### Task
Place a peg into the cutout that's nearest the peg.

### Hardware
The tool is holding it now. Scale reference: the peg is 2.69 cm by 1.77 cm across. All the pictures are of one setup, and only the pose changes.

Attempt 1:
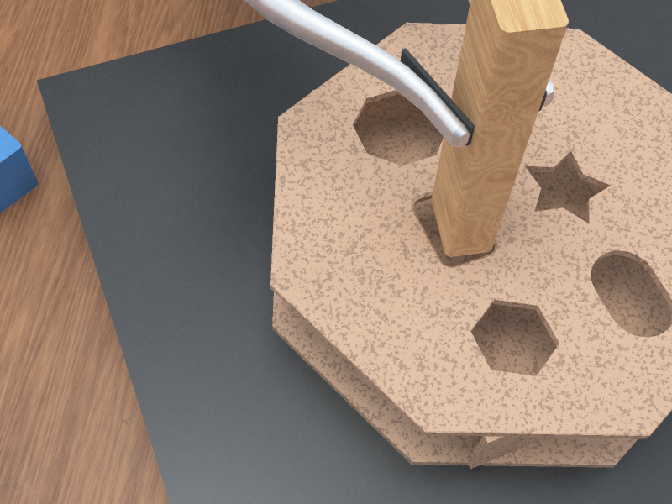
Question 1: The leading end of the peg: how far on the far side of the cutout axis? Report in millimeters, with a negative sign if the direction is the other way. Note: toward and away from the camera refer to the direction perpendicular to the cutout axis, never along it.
+1.3

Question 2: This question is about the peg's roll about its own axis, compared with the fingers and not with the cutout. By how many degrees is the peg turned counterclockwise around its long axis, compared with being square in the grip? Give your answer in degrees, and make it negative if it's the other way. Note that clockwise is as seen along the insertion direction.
-22

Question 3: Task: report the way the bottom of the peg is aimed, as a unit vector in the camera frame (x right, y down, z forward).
[-0.02, 0.50, 0.87]

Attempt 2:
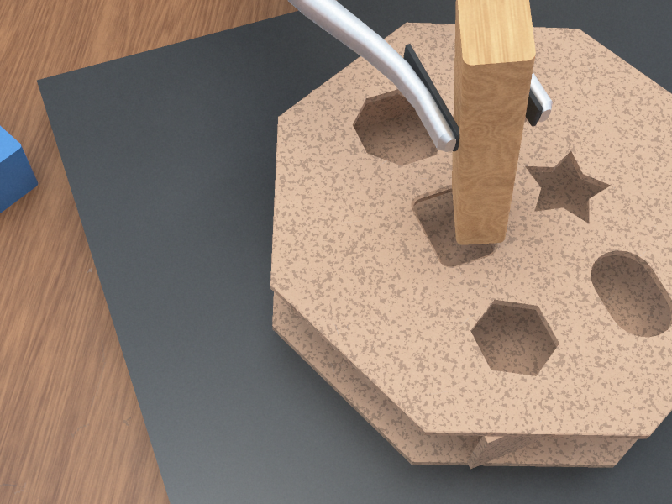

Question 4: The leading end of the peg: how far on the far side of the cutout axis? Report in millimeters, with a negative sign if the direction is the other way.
+7.5

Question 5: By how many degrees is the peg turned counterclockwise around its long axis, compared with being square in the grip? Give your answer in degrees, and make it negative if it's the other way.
-21

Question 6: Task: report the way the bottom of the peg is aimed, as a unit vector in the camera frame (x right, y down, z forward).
[0.11, 0.38, 0.92]
